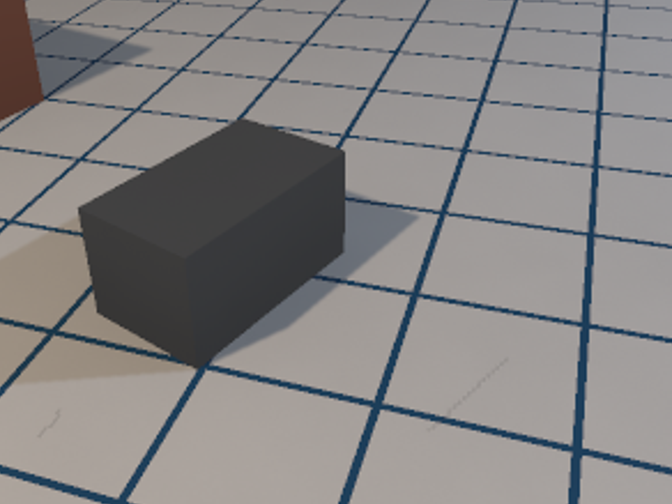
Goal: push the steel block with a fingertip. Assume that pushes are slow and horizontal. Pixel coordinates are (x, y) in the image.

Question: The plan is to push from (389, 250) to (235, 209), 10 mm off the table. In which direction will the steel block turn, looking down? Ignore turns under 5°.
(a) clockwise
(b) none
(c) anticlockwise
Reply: c
